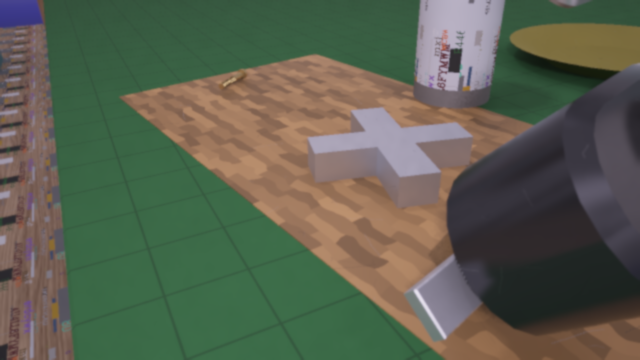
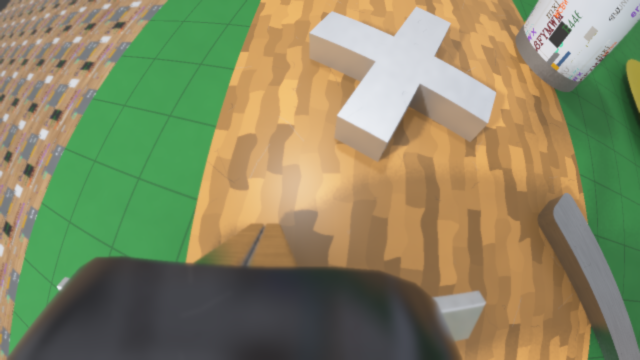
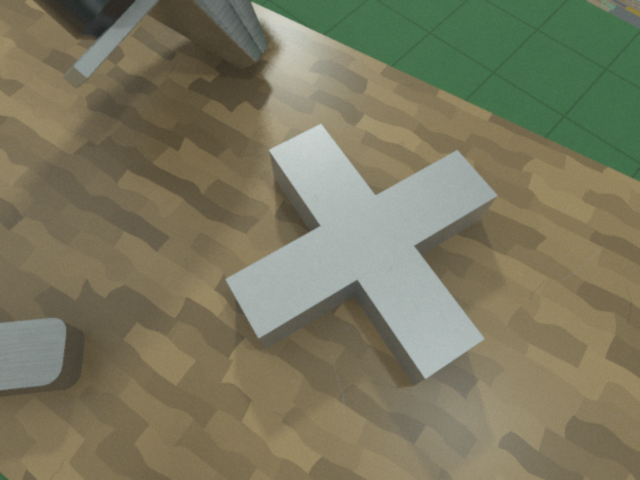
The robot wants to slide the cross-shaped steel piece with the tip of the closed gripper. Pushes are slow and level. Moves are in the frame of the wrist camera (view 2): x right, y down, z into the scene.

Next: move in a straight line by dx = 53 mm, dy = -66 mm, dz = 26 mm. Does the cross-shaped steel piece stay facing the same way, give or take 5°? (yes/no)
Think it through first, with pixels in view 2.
The push goes from [266, 236] to [382, 94].
In view 2, it goes mostly up.
The center of mass is at [401, 70].
The push's line passes through the center of mass.
Pushing up, through the center of mass, slides it with almost no turn.
Answer: yes

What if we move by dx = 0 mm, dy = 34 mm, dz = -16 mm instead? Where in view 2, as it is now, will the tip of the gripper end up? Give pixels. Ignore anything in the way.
[262, 329]

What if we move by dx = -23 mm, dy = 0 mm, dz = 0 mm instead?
[213, 234]

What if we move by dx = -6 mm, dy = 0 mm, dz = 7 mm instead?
[256, 233]
